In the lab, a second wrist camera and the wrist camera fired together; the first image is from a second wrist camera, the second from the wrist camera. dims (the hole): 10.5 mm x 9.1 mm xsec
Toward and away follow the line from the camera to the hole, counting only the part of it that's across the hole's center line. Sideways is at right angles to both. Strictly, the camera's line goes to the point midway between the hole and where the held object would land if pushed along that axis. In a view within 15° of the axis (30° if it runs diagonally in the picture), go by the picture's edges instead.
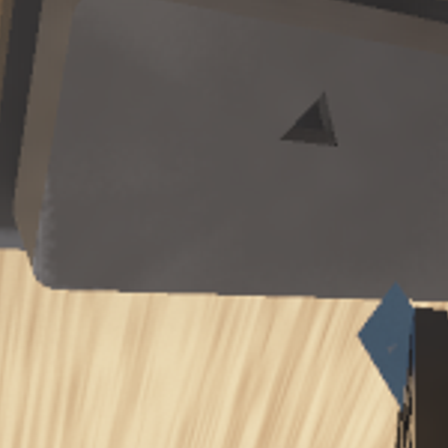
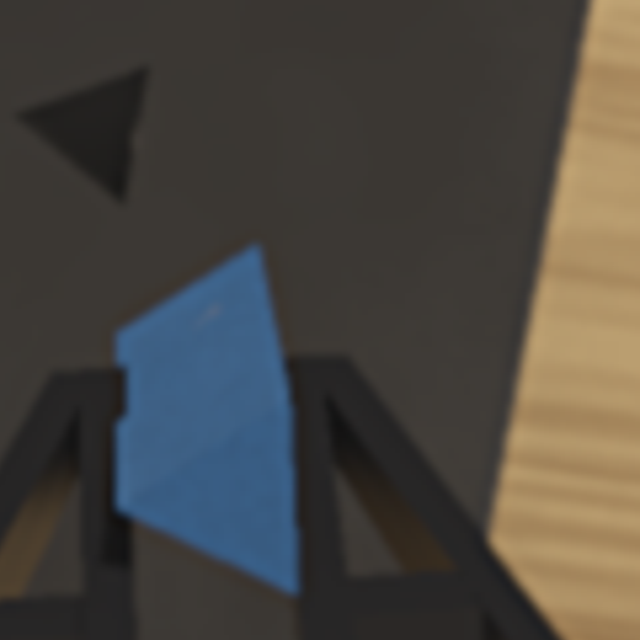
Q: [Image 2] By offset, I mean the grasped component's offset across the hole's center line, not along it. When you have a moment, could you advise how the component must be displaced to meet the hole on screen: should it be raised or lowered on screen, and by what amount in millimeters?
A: Raised, 3.9 mm
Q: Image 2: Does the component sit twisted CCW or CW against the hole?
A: It sits twisted 13° CCW.
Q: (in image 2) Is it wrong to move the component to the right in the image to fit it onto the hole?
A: Yes
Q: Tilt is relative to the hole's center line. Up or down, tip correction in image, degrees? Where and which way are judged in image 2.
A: Down 2°
